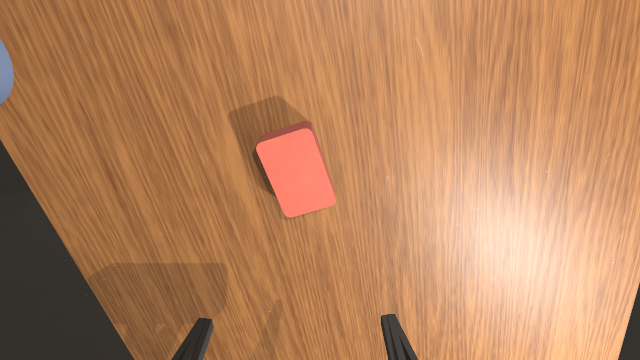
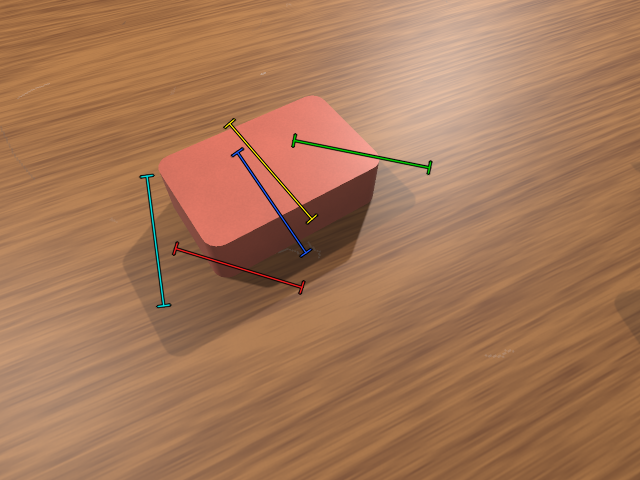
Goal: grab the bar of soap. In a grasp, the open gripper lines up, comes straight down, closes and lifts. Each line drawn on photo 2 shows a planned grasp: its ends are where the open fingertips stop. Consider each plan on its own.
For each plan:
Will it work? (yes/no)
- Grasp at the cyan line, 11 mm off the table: no
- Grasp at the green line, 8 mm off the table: no
